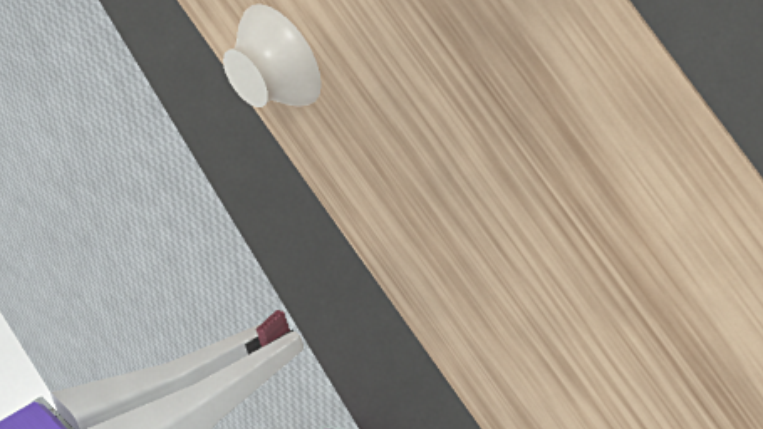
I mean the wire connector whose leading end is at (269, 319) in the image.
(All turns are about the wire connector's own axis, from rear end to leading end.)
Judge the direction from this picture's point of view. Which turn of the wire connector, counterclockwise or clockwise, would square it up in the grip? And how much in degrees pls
18.3° clockwise
